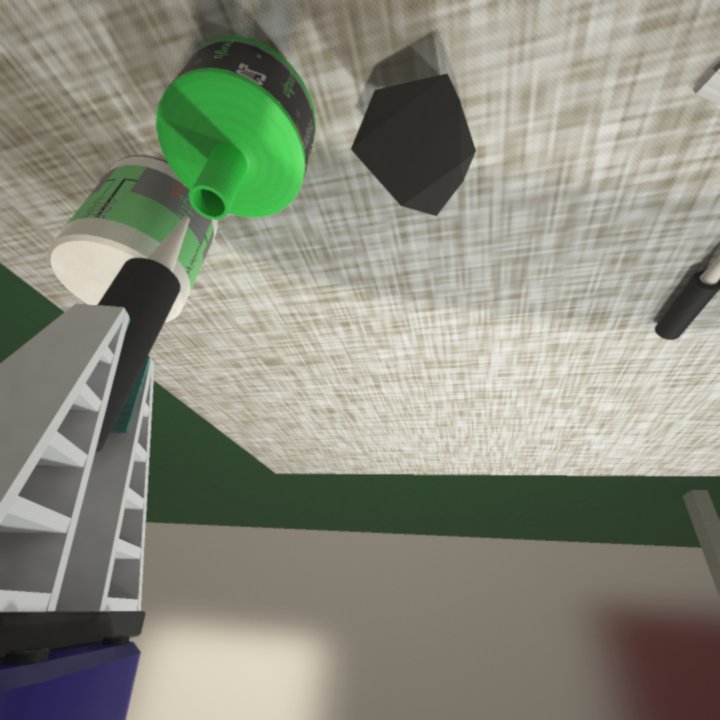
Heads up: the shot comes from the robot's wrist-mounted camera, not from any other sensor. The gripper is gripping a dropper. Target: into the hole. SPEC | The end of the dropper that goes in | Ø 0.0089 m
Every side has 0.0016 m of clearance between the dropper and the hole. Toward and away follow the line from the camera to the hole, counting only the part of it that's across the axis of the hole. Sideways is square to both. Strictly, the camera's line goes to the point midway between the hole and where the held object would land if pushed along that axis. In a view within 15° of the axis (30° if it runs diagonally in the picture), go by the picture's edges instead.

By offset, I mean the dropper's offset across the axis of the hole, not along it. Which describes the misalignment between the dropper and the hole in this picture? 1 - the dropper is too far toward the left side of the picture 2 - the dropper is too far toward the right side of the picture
1
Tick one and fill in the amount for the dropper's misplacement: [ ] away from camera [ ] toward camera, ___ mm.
Toward camera, 8 mm
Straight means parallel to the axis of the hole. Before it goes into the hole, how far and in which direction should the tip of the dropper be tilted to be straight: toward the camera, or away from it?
2° toward the camera
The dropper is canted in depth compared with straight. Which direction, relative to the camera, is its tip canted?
Away from the camera
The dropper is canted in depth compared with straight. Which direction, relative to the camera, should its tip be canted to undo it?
Toward the camera
